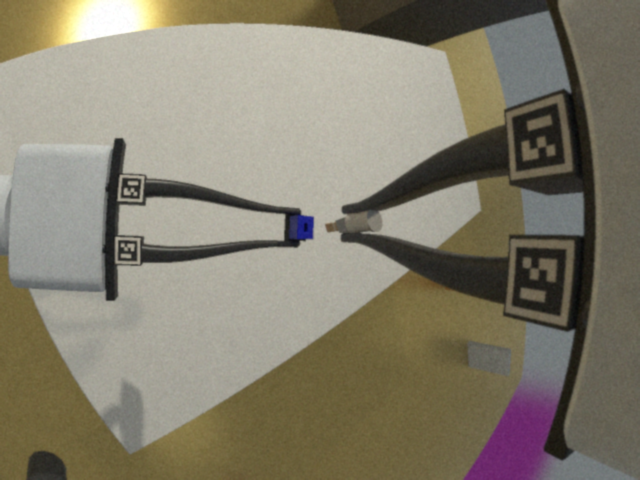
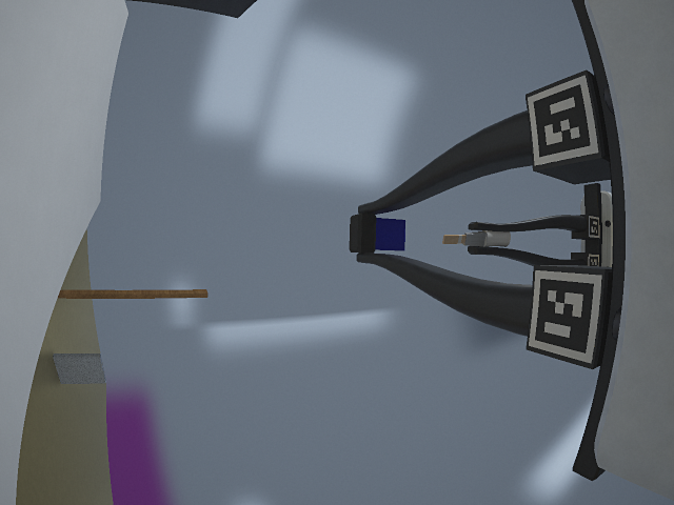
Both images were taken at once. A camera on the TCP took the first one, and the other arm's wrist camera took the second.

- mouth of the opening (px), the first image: (305, 227)
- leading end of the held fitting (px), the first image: (326, 228)
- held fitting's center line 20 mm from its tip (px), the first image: (344, 225)
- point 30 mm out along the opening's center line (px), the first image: (326, 226)
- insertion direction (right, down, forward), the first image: [-0.40, -0.02, 0.92]
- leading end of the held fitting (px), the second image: (443, 239)
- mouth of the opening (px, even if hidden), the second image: (400, 235)
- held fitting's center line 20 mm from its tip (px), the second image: (472, 239)
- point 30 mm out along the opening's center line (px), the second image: (450, 238)
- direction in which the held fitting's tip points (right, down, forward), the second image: [-0.96, 0.03, -0.28]
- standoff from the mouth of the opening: 27 mm
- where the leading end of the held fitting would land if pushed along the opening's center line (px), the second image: (398, 237)
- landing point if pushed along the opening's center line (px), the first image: (308, 228)
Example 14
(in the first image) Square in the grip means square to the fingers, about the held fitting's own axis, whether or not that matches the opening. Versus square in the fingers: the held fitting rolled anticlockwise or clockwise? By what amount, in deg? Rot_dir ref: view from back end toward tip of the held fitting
Can't tell exactly from this view: somewhere between 9° anticlockwise and 40° anticlockwise. A closer look or another angle would help.
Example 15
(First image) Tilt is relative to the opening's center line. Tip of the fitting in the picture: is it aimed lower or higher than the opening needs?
lower
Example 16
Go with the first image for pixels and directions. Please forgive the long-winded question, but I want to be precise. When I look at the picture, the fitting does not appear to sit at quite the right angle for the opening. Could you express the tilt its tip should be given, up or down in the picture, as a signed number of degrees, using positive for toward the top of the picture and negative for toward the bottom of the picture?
+3°
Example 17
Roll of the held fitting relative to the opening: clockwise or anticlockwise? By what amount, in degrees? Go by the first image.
Unclear from this view: probably between 2° clockwise and 29° anticlockwise. I'd look again from closer, or from another side.
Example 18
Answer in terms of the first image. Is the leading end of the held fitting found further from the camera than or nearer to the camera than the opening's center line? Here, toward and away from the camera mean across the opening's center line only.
further
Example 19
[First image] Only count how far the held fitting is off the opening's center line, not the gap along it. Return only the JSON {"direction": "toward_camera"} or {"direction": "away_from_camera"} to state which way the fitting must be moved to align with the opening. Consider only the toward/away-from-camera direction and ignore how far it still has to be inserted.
{"direction": "toward_camera"}
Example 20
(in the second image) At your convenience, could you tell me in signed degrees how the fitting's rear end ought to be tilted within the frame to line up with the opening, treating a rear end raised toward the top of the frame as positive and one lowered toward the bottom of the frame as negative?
-3°
